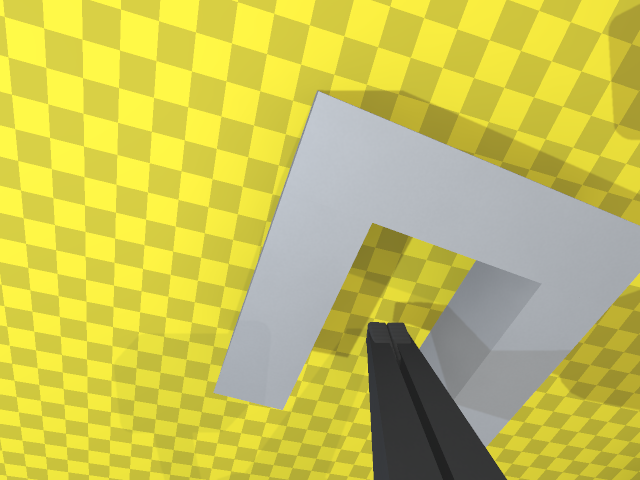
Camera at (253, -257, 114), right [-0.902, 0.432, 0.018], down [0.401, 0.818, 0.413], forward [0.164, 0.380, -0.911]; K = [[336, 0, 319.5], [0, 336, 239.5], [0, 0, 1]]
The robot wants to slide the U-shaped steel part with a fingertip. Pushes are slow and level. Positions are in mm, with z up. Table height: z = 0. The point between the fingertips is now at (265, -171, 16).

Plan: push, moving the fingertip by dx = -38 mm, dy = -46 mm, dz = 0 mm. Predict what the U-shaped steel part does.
It slides along with almost no turn.

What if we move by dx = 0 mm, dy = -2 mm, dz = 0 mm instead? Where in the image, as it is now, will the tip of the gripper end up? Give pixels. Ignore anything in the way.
(382, 327)

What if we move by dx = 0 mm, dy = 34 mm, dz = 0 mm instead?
(414, 391)

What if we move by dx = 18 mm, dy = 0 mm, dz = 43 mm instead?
(351, 465)

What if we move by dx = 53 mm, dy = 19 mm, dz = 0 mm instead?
(283, 409)

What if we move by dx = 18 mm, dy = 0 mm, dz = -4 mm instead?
(339, 342)

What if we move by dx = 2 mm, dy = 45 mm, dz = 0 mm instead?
(418, 410)
